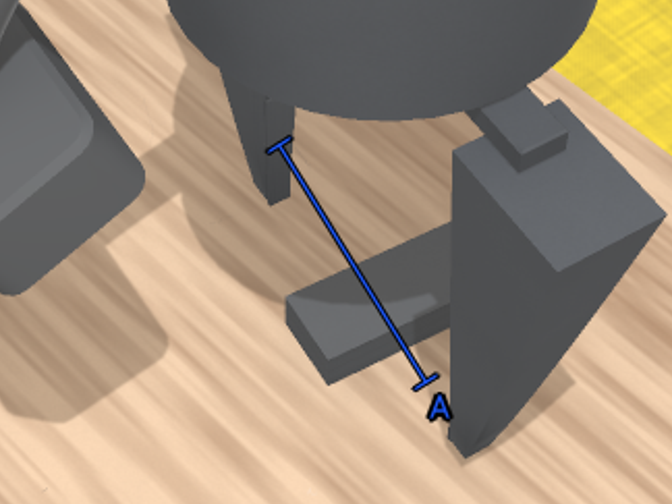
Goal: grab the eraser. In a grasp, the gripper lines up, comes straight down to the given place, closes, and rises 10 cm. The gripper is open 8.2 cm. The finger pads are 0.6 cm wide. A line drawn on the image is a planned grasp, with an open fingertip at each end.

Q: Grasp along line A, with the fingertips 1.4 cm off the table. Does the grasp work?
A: No
